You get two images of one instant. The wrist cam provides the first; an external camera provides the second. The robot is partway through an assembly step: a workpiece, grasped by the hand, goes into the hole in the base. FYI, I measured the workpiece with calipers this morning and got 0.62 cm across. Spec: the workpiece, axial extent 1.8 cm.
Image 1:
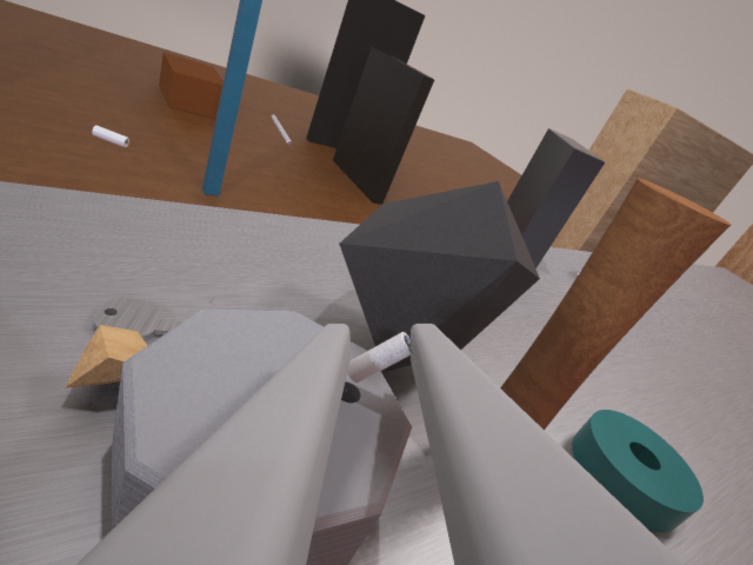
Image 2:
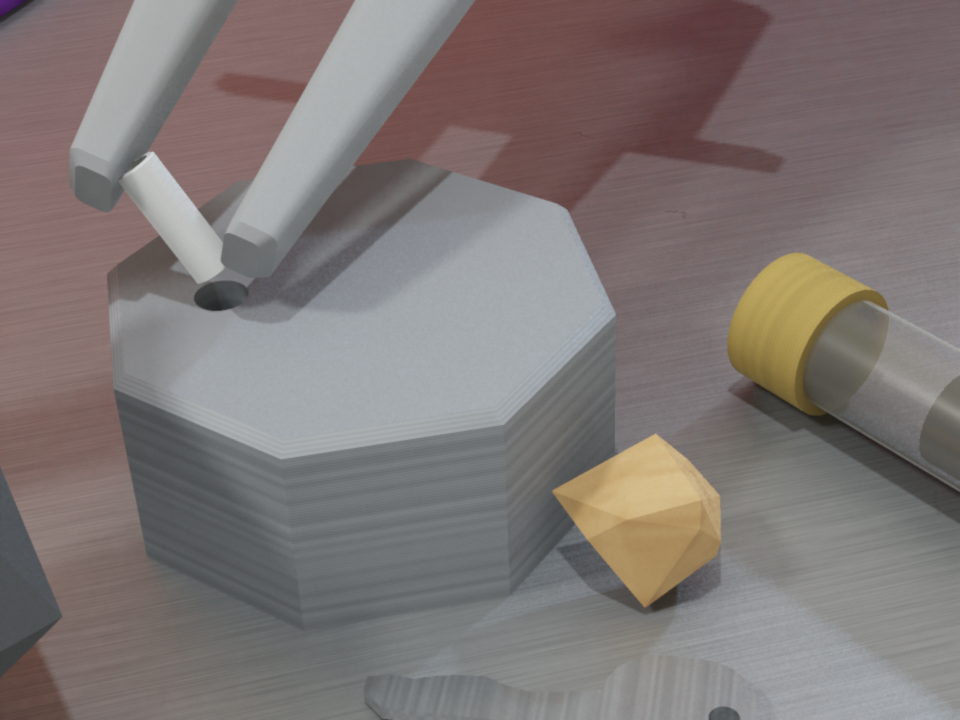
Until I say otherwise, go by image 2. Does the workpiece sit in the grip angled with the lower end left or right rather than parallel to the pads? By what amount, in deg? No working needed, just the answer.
54° right
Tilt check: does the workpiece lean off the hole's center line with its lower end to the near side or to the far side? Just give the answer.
Near side
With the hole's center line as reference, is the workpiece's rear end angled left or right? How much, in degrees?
28° left
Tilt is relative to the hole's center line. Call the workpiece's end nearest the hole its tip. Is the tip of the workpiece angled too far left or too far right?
Too far right
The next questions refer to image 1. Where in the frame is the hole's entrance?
(347, 392)
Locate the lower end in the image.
(353, 372)
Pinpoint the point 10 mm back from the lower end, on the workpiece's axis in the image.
(382, 356)
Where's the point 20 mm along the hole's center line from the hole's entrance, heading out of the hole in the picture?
(373, 338)
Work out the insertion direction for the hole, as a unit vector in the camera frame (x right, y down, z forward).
[-0.37, 0.80, 0.47]
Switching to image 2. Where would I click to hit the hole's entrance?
(221, 295)
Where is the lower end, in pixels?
(214, 269)
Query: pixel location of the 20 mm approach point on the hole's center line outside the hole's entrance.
(202, 173)
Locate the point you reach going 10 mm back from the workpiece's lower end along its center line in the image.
(171, 212)
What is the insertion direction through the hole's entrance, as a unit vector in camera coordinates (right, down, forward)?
[0.04, 0.81, 0.59]
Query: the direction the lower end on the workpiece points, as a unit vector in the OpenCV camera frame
[0.55, 0.76, 0.35]
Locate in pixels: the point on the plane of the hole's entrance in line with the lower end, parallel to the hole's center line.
(220, 303)
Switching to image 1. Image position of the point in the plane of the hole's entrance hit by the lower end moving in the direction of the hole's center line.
(346, 386)
